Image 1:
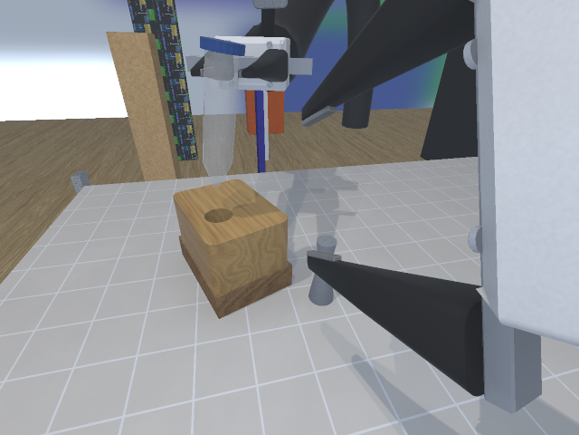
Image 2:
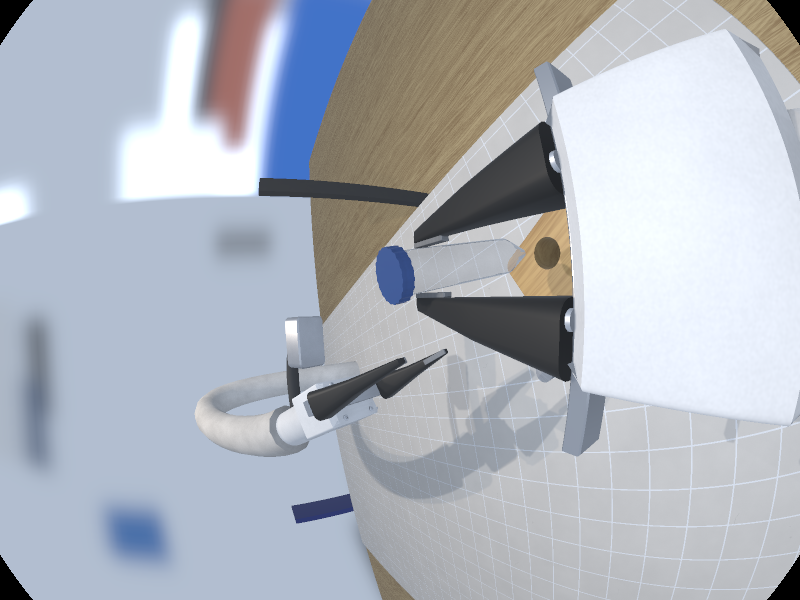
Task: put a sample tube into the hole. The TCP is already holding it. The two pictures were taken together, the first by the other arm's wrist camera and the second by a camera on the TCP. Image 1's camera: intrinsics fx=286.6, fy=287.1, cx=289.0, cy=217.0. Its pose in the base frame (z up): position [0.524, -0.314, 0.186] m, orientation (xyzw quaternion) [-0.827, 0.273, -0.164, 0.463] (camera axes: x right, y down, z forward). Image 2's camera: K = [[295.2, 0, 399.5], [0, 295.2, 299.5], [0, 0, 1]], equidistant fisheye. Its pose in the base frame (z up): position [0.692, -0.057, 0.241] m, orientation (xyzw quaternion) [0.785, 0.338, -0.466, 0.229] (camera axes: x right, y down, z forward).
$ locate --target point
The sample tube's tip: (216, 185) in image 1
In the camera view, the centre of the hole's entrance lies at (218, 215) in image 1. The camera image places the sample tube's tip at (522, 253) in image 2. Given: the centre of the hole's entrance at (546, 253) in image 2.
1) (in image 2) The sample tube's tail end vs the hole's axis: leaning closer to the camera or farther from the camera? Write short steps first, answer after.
Tip at (522, 253)
50 mm back along its center line: (462, 263)
If it were straight, that would be at (460, 247)
The difference has a component of 2.2 px closer to the camera
At about 1.25 px/mm, that's 2.2 / 1.25 = 1.8 mm
Its tail end leans asin(1.8 / 50) = 2° that way, so its tip points farther from the camera
Final answer: Closer
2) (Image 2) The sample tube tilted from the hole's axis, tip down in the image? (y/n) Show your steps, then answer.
Tip at (522, 253)
50 mm back along its center line: (462, 263)
If it were straight, that would be at (460, 247)
The difference has a component of 14.9 px down in the image
At about 1.97 px/mm, that's 14.9 / 1.97 = 7.6 mm
Its tail end leans asin(7.6 / 50) = 9° that way, so its tip points up in the image
Final answer: No
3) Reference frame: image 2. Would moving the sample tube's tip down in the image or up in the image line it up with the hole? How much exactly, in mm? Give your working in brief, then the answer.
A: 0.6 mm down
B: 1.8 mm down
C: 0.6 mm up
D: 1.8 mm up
Tip at (522, 253), hole at (546, 253)
Gap along the axis ≈ 26.3 mm
Pushed straight in, it lands at (545, 255)
Its miss has a component of 2.7 px down in the image
Scale that way ≈ 1.48 px/mm
Offset = 2.7 / 1.48 = 1.8 mm
Final answer: D
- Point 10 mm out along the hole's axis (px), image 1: (217, 204)
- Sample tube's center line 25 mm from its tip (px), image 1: (218, 153)
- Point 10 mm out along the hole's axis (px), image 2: (538, 252)
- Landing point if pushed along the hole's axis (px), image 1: (220, 216)
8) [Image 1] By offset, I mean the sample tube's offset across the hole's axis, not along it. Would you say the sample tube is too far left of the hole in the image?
No
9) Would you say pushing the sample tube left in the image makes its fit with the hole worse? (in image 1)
No
